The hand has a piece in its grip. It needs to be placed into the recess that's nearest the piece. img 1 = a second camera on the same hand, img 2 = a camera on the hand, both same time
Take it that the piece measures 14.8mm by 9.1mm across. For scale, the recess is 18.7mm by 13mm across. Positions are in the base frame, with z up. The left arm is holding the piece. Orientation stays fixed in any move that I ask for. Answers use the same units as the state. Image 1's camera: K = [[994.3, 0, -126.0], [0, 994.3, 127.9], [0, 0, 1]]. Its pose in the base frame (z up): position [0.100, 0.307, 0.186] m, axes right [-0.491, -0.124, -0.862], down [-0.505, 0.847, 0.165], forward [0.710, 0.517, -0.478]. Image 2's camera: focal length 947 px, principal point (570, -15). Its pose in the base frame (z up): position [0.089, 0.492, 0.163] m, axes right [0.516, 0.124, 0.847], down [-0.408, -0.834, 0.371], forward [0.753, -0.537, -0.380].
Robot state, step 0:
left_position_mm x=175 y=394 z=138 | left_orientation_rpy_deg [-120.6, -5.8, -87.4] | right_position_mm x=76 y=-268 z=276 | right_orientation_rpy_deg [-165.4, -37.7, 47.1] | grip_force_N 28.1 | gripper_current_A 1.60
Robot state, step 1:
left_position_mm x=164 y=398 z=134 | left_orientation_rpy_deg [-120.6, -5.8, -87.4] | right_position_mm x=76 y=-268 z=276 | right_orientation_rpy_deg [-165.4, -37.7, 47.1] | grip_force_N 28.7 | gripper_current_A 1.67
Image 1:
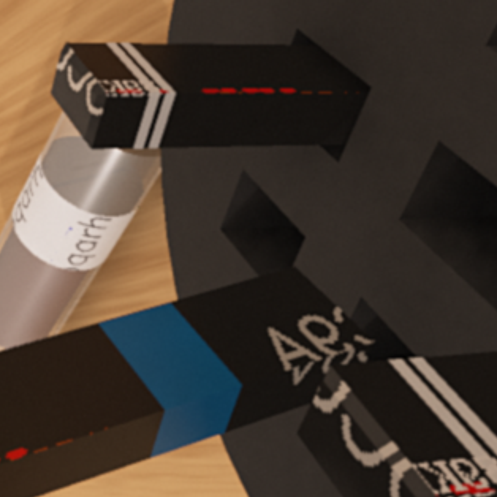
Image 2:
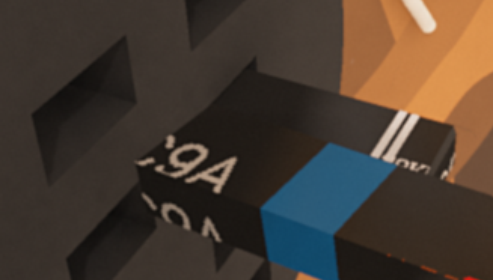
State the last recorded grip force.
28.7 N

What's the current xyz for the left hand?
x=164 y=398 z=134
